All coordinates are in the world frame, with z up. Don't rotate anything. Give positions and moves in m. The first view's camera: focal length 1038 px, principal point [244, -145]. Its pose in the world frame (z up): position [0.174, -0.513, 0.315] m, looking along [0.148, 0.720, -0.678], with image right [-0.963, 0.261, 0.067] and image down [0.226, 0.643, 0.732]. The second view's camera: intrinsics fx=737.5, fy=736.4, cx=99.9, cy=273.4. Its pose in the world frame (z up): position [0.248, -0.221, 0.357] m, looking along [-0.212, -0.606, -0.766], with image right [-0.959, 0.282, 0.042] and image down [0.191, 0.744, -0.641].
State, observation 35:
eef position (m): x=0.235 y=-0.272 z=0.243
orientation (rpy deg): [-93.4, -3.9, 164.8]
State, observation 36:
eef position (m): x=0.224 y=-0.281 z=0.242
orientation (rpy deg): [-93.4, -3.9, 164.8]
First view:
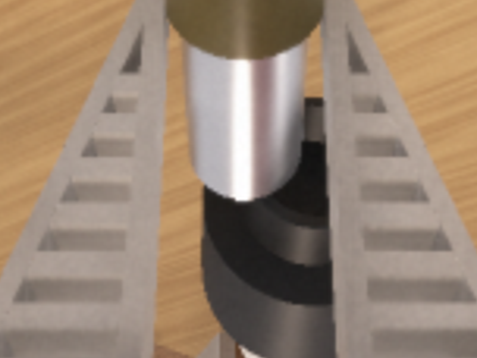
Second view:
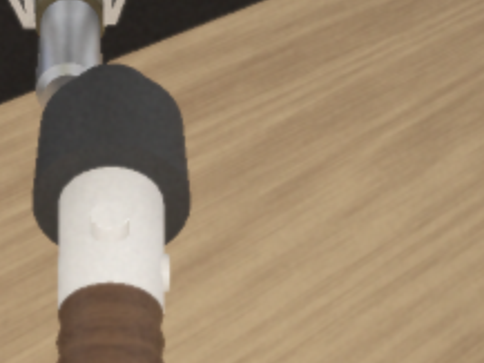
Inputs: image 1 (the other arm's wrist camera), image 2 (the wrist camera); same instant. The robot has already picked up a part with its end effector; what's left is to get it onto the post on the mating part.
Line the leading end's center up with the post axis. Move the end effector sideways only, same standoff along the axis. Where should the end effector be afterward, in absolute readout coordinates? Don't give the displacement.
x=0.234 y=-0.284 z=0.241
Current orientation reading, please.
[-93.4, -3.9, 164.8]
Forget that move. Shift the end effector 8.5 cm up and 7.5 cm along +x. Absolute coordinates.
x=0.299 y=-0.281 z=0.327
